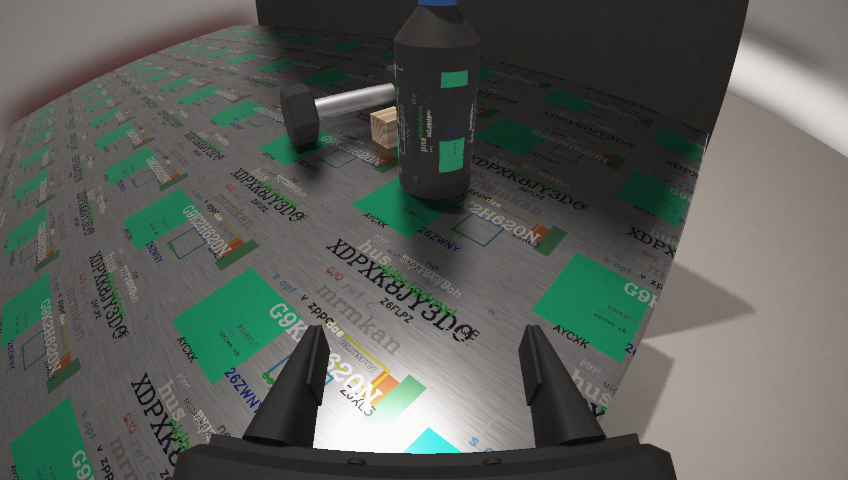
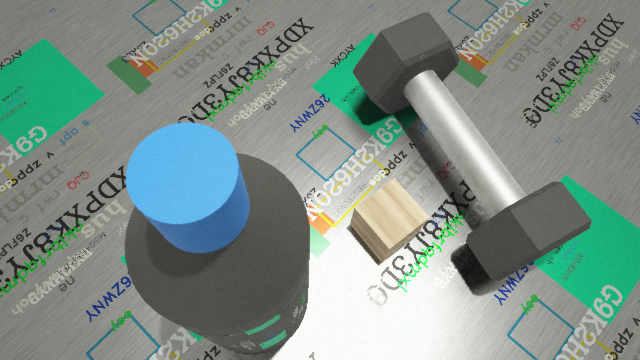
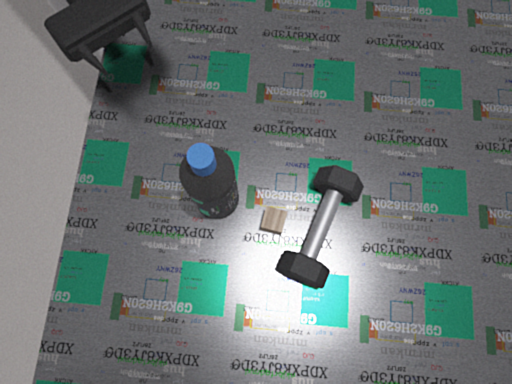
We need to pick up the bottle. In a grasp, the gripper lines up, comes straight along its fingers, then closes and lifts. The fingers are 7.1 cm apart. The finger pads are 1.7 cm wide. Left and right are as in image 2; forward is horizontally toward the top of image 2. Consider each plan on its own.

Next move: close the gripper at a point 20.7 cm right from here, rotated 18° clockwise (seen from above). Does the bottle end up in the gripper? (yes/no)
no

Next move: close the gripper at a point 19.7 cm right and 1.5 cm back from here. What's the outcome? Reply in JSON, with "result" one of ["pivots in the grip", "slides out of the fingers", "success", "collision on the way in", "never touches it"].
{"result": "slides out of the fingers"}

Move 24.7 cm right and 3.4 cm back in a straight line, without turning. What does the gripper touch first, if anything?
The bottle

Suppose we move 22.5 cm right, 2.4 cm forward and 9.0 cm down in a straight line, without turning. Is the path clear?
No

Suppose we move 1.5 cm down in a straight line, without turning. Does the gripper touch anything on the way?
No.
